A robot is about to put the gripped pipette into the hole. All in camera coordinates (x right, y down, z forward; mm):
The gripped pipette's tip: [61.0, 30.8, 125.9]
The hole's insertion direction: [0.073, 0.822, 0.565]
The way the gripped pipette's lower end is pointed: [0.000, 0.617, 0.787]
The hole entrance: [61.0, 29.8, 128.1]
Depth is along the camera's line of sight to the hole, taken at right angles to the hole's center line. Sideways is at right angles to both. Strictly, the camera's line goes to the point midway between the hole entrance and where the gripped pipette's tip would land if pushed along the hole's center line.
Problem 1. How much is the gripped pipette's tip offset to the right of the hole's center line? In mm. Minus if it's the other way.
1
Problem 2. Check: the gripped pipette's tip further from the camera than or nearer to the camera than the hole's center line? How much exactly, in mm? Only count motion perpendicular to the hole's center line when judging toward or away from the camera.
2 mm nearer
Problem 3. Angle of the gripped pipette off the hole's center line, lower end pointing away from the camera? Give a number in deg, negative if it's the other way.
13
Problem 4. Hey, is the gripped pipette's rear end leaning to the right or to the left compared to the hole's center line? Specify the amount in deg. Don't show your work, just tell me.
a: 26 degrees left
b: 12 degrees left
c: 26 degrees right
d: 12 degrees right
d
